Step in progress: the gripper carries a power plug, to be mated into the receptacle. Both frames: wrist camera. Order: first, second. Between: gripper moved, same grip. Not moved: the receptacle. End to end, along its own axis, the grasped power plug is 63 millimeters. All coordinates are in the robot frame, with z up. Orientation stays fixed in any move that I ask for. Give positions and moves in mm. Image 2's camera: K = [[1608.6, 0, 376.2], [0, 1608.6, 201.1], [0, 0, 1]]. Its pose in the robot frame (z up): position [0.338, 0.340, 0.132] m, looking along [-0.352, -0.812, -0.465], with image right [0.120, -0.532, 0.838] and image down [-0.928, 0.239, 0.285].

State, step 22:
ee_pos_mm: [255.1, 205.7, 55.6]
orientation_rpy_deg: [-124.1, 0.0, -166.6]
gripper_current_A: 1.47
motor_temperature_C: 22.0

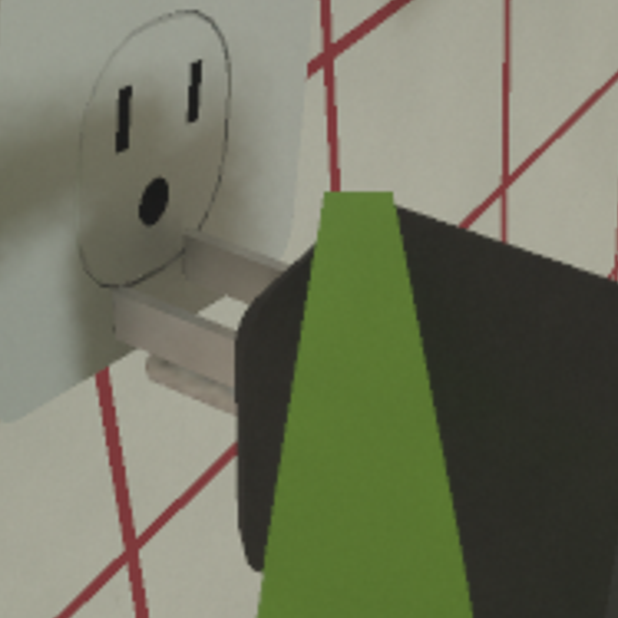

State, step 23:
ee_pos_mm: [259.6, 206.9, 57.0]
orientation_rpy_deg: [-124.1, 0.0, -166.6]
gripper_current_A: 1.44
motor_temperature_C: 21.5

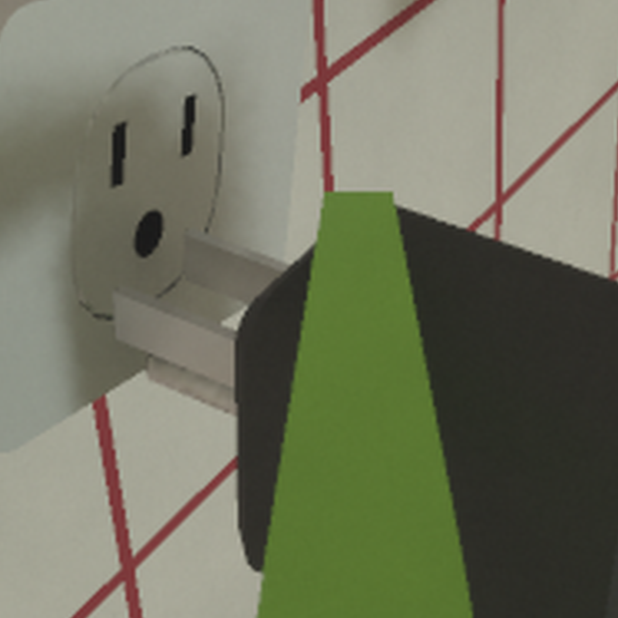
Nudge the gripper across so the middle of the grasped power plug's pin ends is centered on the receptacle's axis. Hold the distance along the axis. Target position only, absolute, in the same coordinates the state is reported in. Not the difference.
[275.1, 206.7, 57.0]
